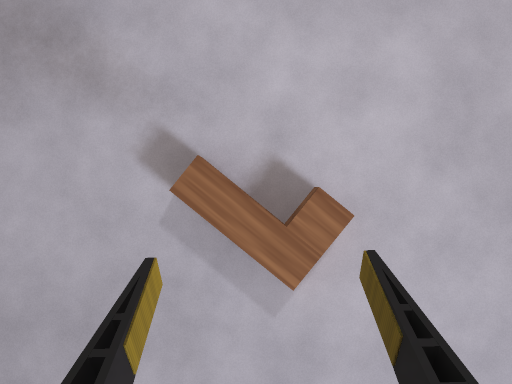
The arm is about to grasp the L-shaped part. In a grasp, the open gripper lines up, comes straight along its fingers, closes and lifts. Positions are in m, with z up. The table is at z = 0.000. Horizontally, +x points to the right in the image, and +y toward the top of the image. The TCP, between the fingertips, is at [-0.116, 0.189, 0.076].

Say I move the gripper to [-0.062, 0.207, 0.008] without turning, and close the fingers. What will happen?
A finger hits the L-shaped part on the way in.
